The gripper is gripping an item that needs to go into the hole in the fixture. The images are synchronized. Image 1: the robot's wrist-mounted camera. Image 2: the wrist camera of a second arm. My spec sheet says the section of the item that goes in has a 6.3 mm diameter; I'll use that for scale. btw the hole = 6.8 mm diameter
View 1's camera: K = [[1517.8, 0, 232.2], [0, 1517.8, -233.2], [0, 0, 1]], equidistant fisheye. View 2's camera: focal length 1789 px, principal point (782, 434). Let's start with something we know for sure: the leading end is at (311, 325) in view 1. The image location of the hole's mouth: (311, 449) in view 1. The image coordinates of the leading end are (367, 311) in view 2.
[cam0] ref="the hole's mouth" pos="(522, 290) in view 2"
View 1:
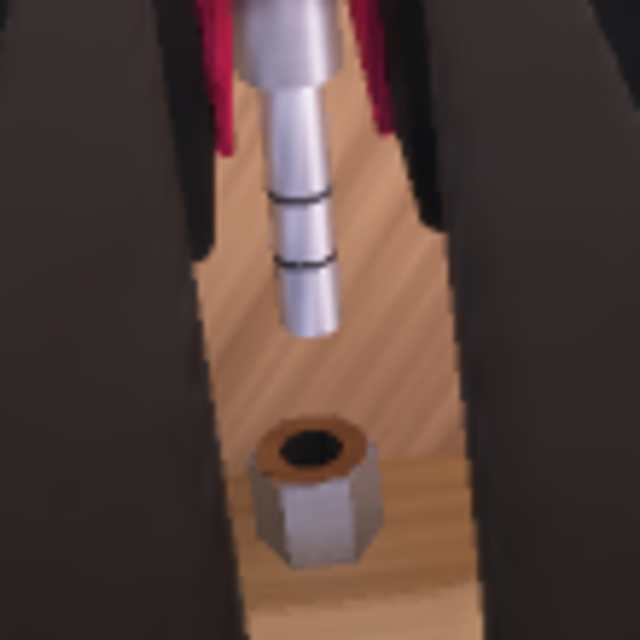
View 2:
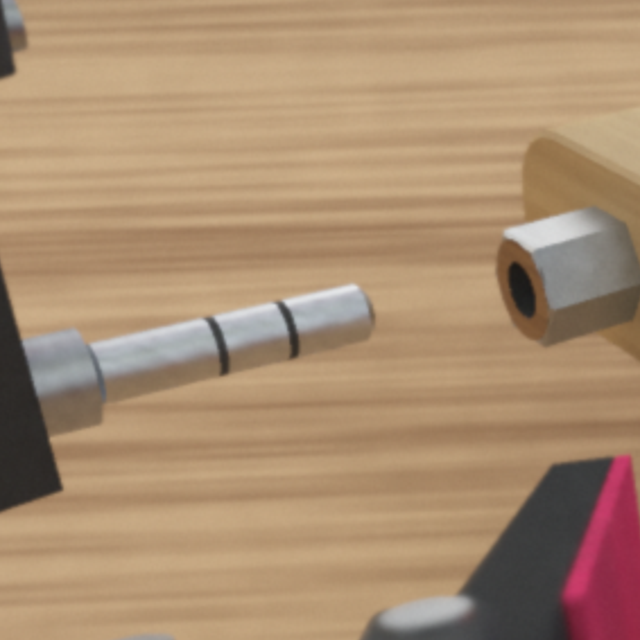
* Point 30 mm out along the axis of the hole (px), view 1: (284, 216)
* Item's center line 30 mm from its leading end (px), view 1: (288, 64)
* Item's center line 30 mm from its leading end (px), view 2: (86, 376)
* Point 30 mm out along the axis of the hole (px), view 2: (270, 363)
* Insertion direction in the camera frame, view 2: [0.81, -0.30, 0.50]
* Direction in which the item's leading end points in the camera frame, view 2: [0.82, -0.26, 0.51]
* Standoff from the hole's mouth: 18.0 mm
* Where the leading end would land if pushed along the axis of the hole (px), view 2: (514, 269)
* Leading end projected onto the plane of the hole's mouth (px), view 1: (326, 459)
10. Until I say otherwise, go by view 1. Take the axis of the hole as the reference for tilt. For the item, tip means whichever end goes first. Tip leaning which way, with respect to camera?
Away from the camera.
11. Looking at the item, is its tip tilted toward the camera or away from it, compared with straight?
away
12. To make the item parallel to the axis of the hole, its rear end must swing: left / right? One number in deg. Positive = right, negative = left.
-1
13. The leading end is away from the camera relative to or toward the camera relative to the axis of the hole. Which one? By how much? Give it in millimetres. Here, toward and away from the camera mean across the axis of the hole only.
Toward, 2.1 mm
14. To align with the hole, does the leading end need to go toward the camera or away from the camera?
Away
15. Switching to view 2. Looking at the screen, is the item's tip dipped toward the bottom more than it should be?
Yes
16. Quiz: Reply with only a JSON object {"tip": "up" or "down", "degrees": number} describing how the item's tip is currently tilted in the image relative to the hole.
{"tip": "down", "degrees": 3}
